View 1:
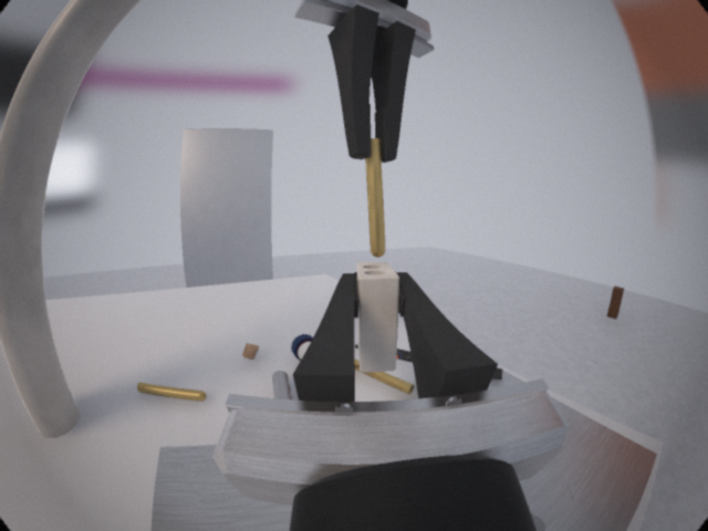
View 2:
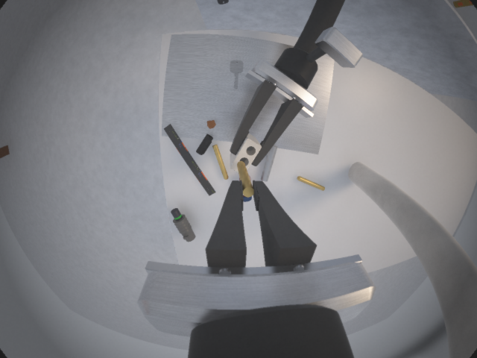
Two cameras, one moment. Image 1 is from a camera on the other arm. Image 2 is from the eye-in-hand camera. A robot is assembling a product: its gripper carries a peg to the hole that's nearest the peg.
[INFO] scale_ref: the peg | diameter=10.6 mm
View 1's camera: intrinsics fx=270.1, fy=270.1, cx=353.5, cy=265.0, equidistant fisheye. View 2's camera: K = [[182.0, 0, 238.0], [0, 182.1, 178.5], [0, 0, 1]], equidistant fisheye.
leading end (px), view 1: x=378, y=257
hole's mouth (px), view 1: x=372, y=266
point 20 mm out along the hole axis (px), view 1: x=372, y=236
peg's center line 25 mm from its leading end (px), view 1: x=376, y=219
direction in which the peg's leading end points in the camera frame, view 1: [0.06, 0.98, 0.21]
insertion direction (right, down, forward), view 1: [0.02, 0.98, 0.19]
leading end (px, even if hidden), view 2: x=240, y=163
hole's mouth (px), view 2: x=244, y=162
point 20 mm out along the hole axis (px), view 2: x=245, y=167
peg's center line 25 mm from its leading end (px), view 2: x=242, y=170
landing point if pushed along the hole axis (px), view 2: x=240, y=162
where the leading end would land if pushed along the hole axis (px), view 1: x=378, y=265
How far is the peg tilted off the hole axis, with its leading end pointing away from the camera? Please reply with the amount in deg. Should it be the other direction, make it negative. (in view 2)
-1
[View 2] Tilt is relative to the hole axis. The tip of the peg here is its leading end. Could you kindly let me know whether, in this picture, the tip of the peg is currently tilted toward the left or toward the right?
The tip is tilted toward the left.
